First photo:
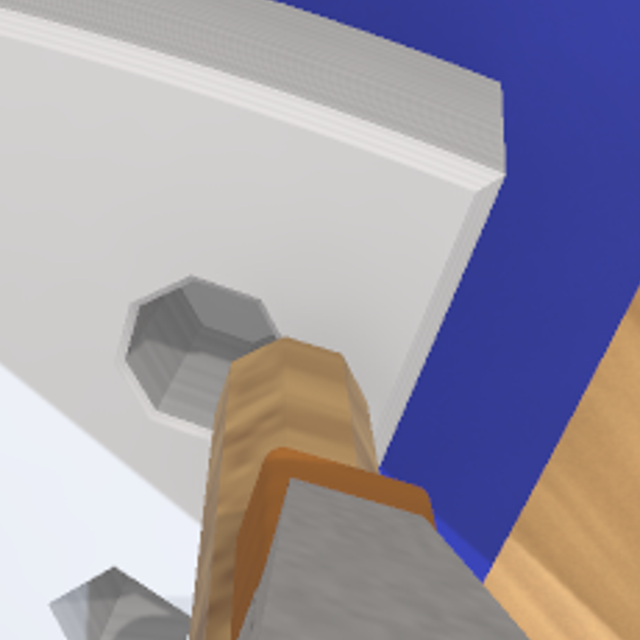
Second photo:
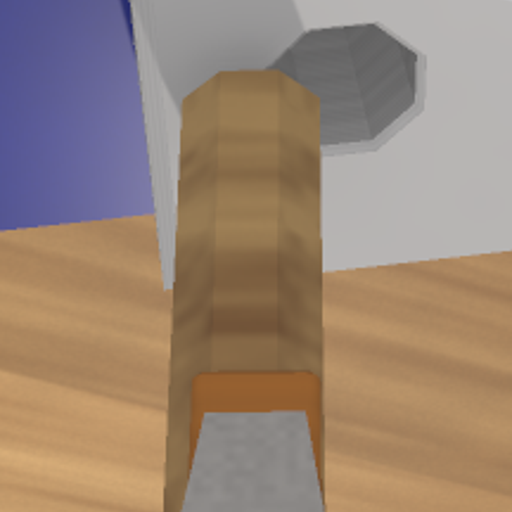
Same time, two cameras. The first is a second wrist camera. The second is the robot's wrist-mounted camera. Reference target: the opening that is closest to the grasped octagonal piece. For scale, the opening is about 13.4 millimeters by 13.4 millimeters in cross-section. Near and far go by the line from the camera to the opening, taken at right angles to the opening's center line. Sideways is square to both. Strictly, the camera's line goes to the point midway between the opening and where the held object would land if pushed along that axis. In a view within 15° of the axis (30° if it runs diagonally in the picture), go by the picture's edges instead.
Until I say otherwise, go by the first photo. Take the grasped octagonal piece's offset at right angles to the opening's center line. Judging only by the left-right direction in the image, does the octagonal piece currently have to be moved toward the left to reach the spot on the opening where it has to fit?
Yes
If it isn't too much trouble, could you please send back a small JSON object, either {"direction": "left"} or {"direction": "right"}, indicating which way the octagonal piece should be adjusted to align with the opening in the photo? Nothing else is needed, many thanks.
{"direction": "left"}
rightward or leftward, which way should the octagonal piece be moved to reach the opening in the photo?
leftward
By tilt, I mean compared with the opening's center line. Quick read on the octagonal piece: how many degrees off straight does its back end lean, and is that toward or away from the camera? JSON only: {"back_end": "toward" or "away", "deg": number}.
{"back_end": "toward", "deg": 7.6}
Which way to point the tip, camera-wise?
Toward the camera.
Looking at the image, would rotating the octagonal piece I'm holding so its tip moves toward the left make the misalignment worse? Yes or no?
Yes
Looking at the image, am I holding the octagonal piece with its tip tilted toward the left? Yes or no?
Yes
